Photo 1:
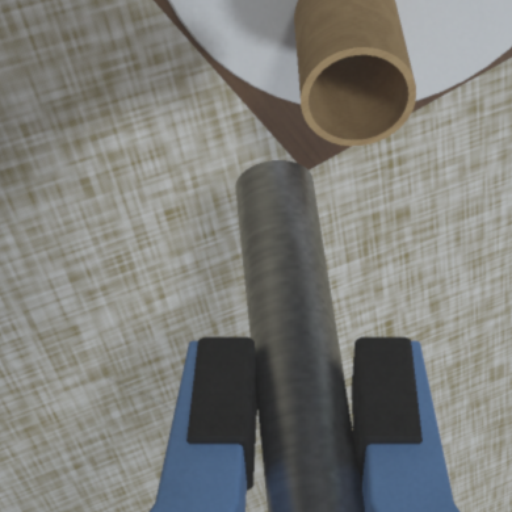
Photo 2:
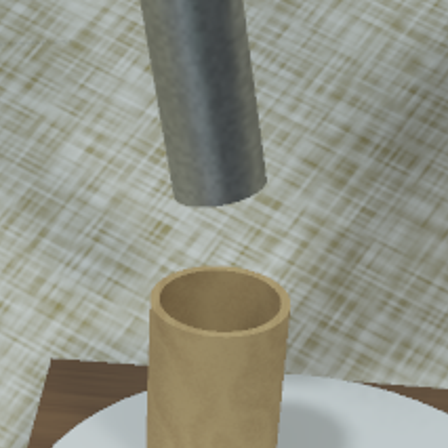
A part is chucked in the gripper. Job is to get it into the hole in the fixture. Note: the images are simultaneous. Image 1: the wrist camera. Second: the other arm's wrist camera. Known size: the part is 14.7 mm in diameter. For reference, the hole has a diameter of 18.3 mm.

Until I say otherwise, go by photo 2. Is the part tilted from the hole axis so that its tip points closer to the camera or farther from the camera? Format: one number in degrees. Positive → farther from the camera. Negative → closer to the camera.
-4
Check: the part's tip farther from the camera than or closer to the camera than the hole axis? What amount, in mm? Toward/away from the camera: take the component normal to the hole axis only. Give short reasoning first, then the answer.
Photo 2: tip at x=220, y=187, hole at x=220, y=300
Photo 1: tip at x=274, y=185, hole at x=358, y=99
Let g be the gap along the axis, d the offset away from photo 2's camera, and s the offset to the right in photo 2
s ≈ -1.1 mm
In photo 2 it looks 16.8 mm out along the axis: 0.87 g + 0.48 d = 16.8
In photo 1 it looks -18.0 mm across the axis (right is positive): -0.9 d - 0.43 s = -18.0
Solving: g = 8.0 mm, d = 20.5 mm
Answer: 20.5 mm farther
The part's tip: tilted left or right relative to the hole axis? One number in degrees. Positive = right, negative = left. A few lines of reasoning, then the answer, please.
Tip at x=220, y=187
20 mm back along its center line: x=199, y=54
If it were straight, that would be at x=228, y=56
The difference has a component of 28.4 px left
At about 6.82 px/mm, that's 28.4 / 6.82 = 4.2 mm
Its tail end leans asin(4.2 / 20) = 12° that way, so its tip points right
Answer: 12
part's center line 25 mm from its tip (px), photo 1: x=289, y=301
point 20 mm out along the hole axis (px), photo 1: x=369, y=170
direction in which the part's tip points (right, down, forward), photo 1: [-0.12, -0.87, 0.47]
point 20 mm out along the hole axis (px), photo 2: x=228, y=171
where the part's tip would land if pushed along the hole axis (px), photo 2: x=217, y=234
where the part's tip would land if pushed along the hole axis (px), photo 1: x=273, y=158
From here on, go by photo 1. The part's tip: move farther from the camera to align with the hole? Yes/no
no
